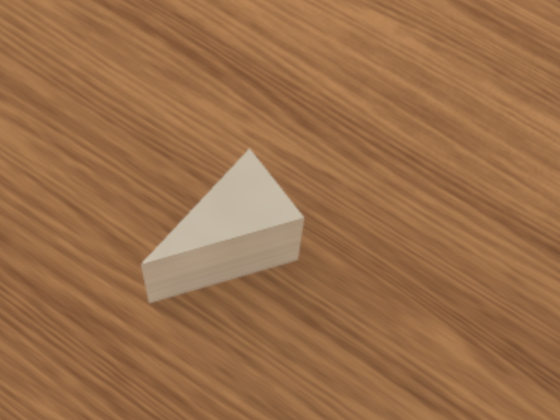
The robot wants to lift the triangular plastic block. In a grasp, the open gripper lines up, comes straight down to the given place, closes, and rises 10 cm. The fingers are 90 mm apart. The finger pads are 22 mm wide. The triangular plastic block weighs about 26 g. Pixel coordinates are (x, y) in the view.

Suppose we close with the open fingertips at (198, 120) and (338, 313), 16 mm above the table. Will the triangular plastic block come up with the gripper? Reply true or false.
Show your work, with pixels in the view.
Way in: clear.
The fingers overlap it by 18 mm from their tips.
Width at the pads: 31 mm
Once gripped, the pads press on it head-on.
Weight: about 26 g
Center of mass: (232, 231), 13 mm horizontally from the middle of where it's gripped
The pads can hold that.
Answer: true
